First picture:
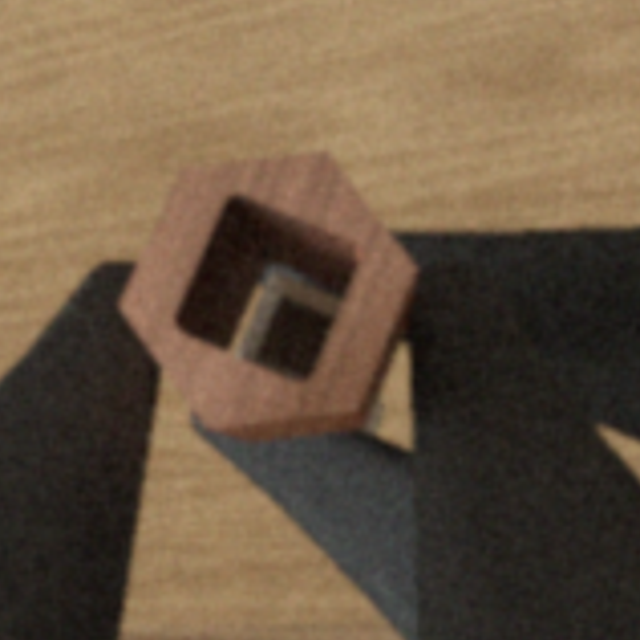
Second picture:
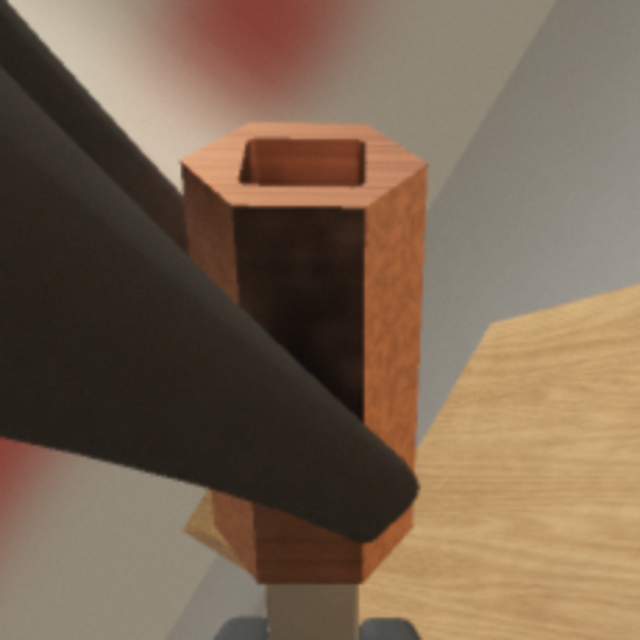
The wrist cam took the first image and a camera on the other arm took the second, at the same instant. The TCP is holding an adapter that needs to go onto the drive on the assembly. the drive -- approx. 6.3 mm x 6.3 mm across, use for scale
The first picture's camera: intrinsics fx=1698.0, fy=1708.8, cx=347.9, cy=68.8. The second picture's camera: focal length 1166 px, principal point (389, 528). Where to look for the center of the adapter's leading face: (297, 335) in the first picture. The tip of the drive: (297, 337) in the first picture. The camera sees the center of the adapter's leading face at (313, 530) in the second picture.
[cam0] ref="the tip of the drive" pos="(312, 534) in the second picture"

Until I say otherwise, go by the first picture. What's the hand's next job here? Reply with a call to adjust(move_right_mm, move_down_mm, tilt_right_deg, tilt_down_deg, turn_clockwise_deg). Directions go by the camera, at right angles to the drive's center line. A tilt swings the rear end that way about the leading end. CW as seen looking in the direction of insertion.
adjust(0.0, 0.1, 0, 0, 0)
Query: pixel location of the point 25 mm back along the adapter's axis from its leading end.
(269, 289)
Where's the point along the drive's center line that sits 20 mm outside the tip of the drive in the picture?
(276, 304)
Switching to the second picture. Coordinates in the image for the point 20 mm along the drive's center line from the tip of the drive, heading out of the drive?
(304, 266)
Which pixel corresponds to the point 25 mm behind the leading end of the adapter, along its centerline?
(304, 177)
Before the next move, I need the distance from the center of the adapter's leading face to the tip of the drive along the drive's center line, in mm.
0.3 mm
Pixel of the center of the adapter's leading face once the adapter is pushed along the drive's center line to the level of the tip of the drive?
(313, 534)
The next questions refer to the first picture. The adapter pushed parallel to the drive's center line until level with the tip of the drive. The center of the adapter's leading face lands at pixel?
(298, 335)
